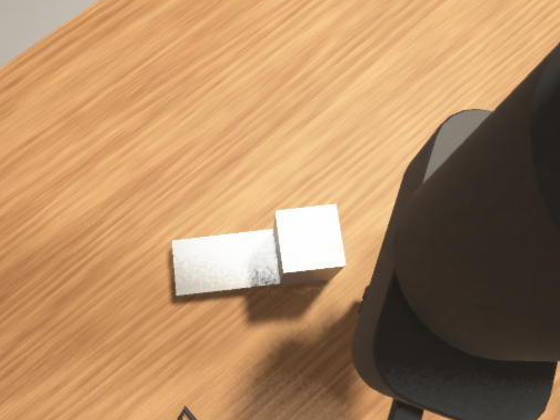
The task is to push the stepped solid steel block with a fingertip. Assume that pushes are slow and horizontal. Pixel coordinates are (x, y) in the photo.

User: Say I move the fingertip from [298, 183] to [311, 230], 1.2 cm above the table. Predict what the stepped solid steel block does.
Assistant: It slides, and turns clockwise by about 20° (seen from above).
